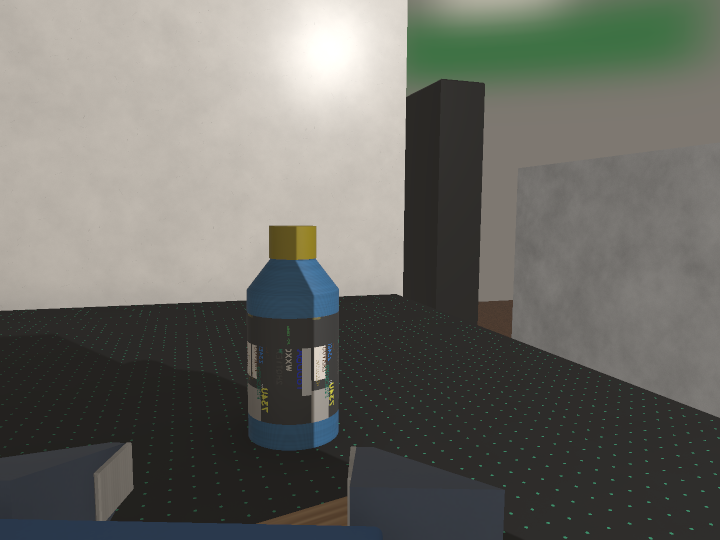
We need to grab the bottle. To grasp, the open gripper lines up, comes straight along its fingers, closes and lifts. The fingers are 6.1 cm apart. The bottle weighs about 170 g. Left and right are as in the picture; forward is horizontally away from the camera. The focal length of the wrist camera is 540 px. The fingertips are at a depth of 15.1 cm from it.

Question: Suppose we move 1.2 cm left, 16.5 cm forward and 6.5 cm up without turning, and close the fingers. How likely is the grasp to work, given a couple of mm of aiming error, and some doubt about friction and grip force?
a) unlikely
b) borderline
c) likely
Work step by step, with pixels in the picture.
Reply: Open fingertips: [229, 223] and [336, 224]
Their height above the table: 12.7 cm
Way in: clear.
The fingers overlap it by 0.3 cm from their tips.
They only catch its edge, so the first finger pushes it aside.
Answer: a

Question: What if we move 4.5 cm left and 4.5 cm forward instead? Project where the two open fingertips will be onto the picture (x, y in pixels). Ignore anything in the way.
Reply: [60, 406] and [227, 409]

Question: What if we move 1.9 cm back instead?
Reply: [101, 501] and [349, 506]
